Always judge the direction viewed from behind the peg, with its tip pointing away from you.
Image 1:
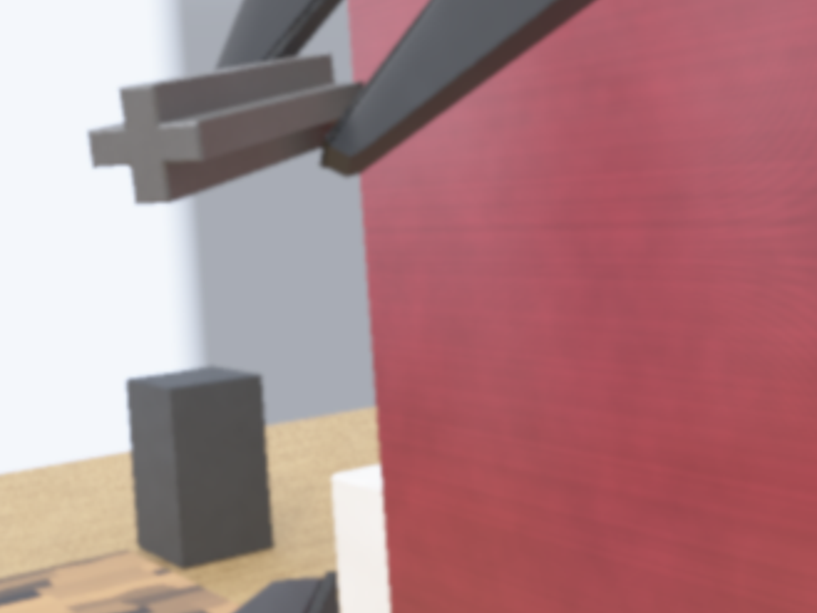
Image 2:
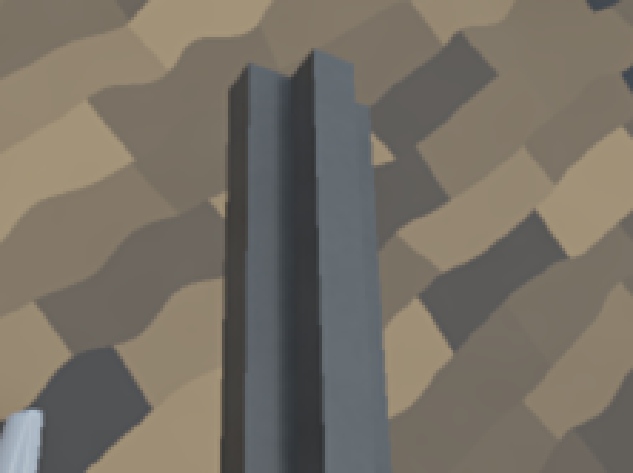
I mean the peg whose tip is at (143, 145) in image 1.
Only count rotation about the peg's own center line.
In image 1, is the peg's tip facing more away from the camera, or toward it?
Toward
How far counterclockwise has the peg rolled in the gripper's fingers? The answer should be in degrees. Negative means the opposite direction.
-30
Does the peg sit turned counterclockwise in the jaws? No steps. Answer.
No
